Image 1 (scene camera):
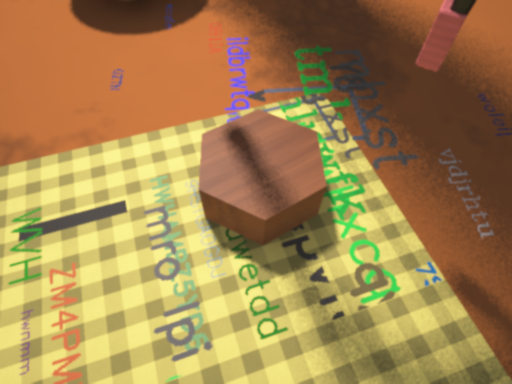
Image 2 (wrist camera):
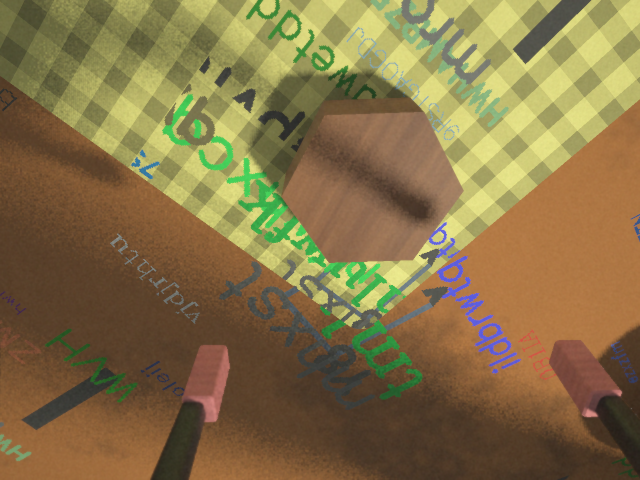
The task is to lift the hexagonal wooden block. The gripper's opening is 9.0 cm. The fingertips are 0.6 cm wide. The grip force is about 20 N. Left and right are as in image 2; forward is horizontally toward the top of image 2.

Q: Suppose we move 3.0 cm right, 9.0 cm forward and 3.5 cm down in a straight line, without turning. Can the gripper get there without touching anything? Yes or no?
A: Yes
